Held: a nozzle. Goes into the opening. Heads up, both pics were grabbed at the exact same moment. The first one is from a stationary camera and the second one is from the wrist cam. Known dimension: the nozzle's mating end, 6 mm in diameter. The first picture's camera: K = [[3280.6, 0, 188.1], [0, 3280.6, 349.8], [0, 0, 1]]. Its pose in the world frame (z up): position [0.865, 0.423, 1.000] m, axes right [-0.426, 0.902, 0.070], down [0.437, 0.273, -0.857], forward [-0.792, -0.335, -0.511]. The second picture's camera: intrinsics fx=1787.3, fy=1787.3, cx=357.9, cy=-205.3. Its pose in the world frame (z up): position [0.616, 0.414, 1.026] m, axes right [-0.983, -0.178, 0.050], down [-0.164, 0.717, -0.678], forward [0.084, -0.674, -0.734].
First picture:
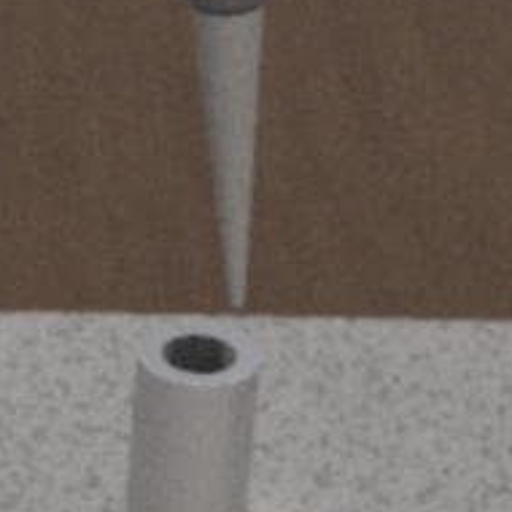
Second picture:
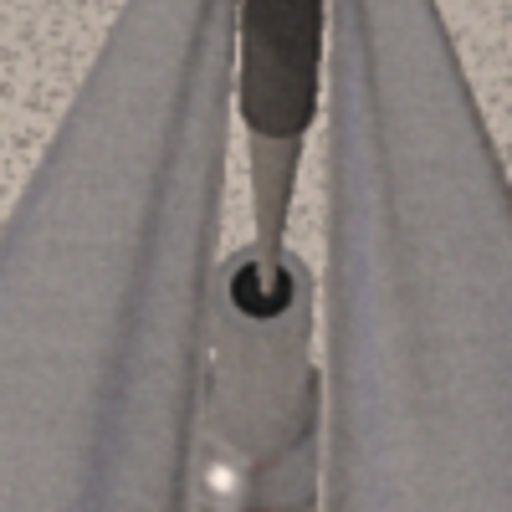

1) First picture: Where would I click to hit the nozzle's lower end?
x=236, y=303
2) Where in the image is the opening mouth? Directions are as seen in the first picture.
x=199, y=354
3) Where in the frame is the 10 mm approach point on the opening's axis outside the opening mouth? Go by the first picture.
x=207, y=256
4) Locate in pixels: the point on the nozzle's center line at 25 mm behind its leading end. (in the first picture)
x=228, y=40
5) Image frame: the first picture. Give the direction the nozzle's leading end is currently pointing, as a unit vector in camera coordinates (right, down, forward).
[0.03, 0.88, 0.47]
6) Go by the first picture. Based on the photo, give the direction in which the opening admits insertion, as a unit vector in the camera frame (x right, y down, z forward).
[-0.07, 0.86, 0.51]
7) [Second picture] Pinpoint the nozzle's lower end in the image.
x=266, y=289
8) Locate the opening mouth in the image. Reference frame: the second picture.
x=262, y=289
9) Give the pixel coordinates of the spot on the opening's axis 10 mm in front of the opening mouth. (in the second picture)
x=263, y=242
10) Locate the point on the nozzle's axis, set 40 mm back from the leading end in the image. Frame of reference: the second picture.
x=282, y=28
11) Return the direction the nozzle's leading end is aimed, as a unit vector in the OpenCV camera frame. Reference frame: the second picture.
[-0.07, 0.75, 0.65]
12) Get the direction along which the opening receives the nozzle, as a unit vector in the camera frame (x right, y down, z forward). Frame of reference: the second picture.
[-0.05, 0.68, 0.73]
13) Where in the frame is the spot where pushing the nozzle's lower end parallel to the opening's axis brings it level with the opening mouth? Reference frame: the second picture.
x=266, y=314
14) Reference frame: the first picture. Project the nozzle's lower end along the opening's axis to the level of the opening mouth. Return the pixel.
x=231, y=357
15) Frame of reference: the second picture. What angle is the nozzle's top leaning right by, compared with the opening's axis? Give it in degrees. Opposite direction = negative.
1
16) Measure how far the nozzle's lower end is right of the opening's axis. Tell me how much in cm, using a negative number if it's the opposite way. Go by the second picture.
0.05
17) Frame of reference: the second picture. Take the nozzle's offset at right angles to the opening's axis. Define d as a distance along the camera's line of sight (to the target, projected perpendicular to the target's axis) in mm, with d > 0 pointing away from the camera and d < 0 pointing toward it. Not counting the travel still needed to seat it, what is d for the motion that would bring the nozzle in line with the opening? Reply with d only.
2.9
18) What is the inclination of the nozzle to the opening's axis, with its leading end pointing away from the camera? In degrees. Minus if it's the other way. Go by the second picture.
-6
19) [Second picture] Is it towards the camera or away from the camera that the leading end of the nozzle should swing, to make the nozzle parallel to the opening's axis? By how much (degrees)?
Away, 6°
